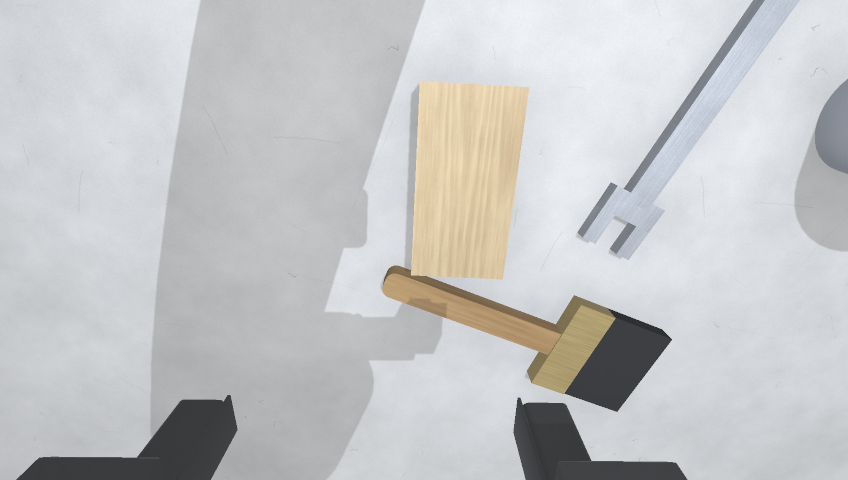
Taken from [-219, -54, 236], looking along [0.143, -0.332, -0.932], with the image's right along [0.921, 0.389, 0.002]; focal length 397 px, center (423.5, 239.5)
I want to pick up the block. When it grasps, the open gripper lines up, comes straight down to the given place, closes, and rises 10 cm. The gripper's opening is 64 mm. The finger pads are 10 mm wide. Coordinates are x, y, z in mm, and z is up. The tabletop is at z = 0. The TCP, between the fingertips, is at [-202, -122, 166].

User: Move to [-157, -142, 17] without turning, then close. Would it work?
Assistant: Yes.

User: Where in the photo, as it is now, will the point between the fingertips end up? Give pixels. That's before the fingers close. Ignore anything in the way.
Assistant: [460, 270]

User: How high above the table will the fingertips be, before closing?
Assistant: 17 mm

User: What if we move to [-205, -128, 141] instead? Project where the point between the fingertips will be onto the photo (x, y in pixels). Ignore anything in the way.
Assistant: [370, 359]

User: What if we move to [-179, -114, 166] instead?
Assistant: [483, 419]

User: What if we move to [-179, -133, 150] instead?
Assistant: [445, 420]

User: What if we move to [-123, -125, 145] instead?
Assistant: [620, 443]

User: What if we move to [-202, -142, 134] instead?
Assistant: [364, 380]

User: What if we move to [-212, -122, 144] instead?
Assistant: [350, 340]

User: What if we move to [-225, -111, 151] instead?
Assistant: [308, 306]
